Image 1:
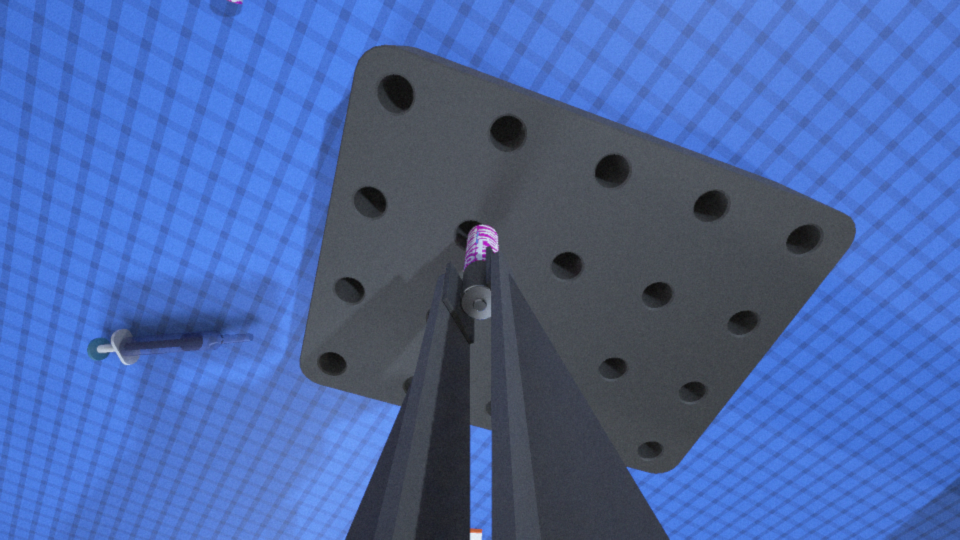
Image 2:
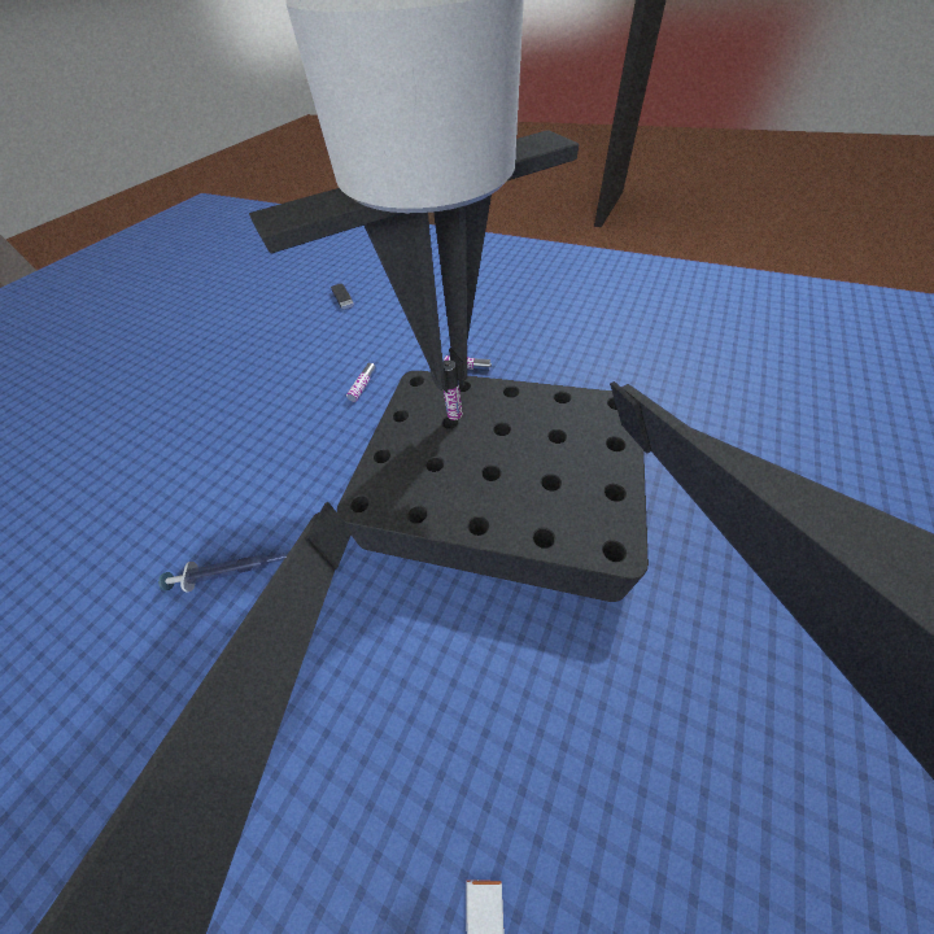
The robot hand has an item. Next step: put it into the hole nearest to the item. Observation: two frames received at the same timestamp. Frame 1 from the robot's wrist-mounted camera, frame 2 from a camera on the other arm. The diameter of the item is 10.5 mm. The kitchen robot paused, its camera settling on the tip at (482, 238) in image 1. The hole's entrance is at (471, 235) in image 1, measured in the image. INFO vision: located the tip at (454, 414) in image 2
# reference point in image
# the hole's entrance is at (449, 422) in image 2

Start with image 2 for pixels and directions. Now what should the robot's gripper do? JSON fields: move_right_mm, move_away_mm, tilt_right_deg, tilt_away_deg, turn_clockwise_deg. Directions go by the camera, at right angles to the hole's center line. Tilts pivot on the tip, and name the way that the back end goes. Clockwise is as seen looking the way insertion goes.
{"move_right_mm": -4.4, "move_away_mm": -1.1, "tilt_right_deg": 0, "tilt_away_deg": 0, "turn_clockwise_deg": 0}
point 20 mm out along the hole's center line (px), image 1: (468, 259)
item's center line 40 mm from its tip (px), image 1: (480, 295)
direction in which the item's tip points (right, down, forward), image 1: [0.02, -0.45, 0.89]
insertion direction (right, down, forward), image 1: [0.02, -0.45, 0.89]
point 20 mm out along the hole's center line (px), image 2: (446, 401)
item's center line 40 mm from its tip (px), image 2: (448, 370)
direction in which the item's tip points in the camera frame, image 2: [0.07, 0.59, 0.80]
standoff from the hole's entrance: 0.5 cm
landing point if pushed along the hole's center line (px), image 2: (455, 420)
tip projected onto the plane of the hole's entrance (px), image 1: (483, 232)
